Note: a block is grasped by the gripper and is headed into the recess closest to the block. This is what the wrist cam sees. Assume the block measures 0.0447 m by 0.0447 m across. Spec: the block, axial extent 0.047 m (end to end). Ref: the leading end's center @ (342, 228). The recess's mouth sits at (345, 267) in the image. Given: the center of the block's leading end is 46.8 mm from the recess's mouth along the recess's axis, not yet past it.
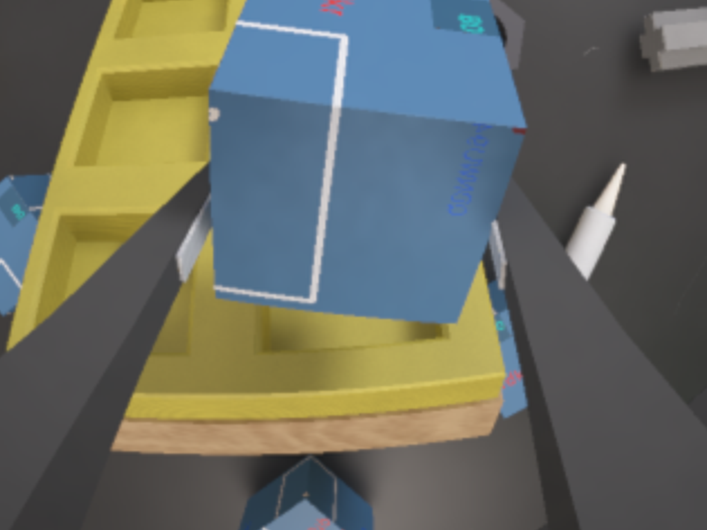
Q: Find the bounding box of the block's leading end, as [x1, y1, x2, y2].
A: [215, 147, 456, 324]
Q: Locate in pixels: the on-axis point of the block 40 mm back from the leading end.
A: (367, 67)
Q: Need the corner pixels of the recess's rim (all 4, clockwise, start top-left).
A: (262, 205), (420, 193), (443, 335), (260, 349)
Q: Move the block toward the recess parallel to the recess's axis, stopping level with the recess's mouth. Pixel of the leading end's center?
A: (355, 325)
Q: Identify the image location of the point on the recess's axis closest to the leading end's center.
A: (332, 161)
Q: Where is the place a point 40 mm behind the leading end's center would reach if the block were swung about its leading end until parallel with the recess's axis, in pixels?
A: (326, 90)
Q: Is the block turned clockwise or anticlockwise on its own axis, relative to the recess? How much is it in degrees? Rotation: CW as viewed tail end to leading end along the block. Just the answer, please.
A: clockwise, 6°
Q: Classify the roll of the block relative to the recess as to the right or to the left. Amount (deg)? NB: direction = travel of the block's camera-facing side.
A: left, 6°
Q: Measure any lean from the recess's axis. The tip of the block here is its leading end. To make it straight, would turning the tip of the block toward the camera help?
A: No
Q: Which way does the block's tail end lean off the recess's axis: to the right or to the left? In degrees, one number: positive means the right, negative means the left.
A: +11
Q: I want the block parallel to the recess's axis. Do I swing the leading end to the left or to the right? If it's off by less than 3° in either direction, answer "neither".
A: right
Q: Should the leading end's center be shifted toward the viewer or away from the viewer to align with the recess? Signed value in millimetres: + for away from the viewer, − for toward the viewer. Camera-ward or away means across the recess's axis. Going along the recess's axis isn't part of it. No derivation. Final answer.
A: +18.5
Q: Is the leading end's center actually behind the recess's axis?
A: no
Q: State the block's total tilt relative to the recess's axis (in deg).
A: 14°
